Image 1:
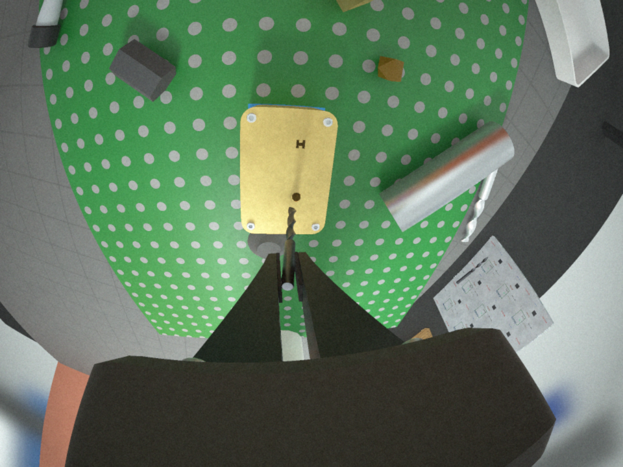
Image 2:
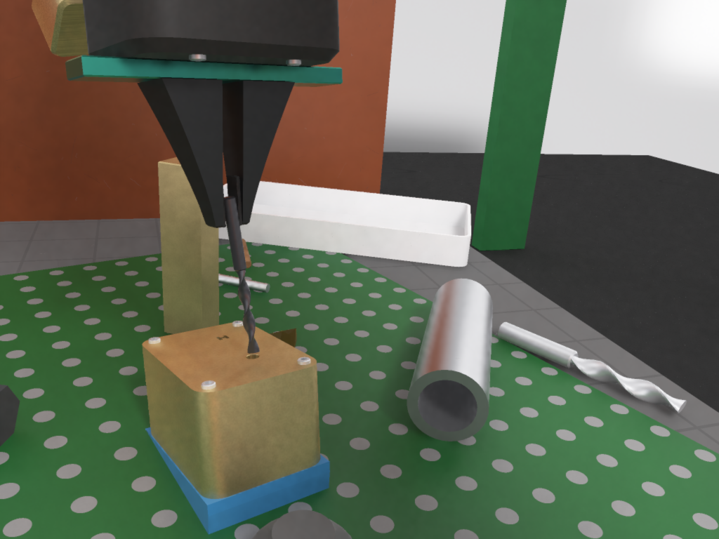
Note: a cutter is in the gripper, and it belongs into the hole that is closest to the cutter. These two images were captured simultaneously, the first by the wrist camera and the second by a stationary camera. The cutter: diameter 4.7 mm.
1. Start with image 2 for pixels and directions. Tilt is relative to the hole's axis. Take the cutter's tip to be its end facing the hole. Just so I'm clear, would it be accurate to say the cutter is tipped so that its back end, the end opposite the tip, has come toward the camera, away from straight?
Yes
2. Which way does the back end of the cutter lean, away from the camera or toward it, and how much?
Toward the camera, 3 degrees.
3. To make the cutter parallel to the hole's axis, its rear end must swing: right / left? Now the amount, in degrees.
Right, 5 degrees
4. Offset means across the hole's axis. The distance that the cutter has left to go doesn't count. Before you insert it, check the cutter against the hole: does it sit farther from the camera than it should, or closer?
Closer
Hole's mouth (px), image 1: [296, 197]
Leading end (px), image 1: [292, 209]
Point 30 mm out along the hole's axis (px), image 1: [302, 223]
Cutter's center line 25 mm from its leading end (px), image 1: [290, 233]
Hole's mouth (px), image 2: [252, 356]
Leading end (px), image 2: [253, 352]
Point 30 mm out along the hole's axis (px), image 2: [248, 281]
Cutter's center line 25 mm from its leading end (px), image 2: [243, 290]
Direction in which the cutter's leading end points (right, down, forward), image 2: [0.10, 0.95, 0.28]
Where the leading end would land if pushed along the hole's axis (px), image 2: [254, 361]
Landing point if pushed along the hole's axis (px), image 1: [292, 206]
